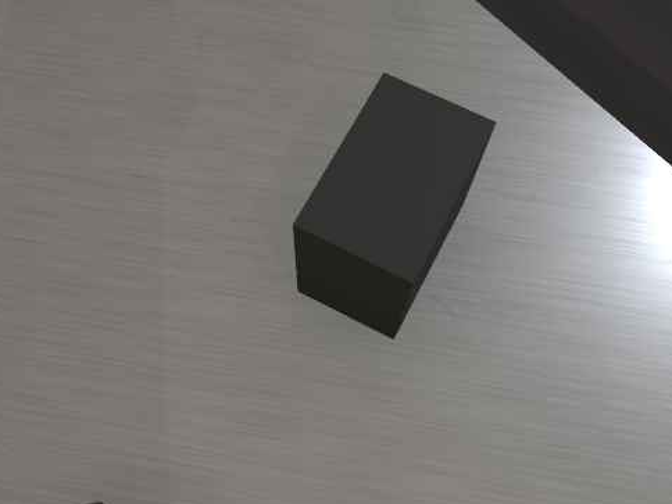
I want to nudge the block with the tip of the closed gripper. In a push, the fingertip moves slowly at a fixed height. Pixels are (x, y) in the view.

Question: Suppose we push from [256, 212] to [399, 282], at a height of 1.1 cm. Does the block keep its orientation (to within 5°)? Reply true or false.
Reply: false
